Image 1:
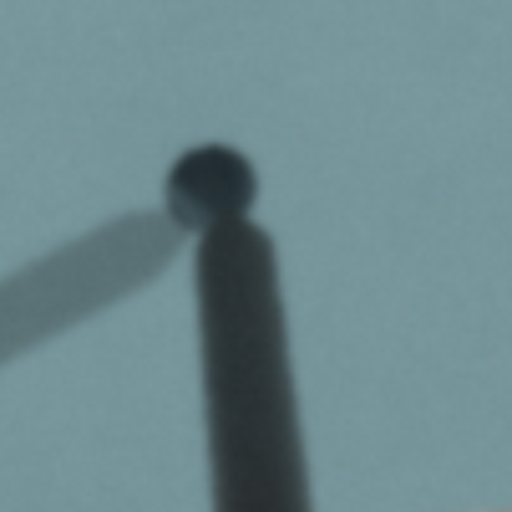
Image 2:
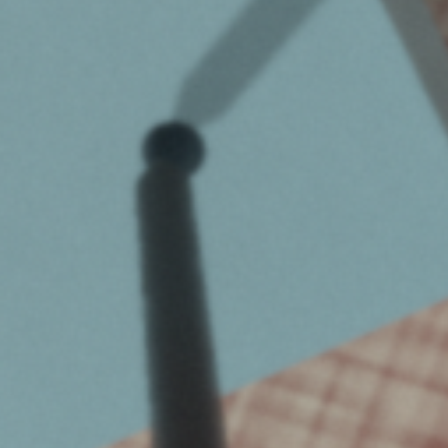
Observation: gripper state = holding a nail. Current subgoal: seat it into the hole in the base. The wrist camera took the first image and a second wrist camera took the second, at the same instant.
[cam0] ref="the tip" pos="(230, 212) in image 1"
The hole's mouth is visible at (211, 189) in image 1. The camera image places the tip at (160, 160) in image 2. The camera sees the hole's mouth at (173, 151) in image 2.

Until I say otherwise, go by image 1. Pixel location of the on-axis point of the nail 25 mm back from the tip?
(259, 481)
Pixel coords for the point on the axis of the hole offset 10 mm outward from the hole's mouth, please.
(241, 277)
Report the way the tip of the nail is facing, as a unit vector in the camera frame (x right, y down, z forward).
[-0.06, -0.20, 0.98]
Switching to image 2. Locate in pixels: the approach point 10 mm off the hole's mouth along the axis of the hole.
(167, 221)
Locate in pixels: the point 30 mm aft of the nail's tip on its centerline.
(183, 385)
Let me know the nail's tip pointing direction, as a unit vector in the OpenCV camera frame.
[-0.06, -0.20, 0.98]
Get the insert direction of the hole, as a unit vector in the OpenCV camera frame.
[0.01, -0.25, 0.97]
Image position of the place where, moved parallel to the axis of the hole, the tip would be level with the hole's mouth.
(161, 148)
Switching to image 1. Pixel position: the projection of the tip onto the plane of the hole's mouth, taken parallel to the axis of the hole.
(224, 198)
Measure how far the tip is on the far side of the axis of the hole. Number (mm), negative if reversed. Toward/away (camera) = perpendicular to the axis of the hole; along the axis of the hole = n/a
0.6
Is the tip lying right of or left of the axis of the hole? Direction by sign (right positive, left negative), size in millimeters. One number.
0.4
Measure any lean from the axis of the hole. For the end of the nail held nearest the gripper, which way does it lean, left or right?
left
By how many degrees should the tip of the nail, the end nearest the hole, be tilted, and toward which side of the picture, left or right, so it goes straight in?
5° to the left
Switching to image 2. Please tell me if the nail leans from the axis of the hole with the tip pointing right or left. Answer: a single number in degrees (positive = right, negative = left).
-4
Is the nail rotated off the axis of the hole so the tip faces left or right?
left
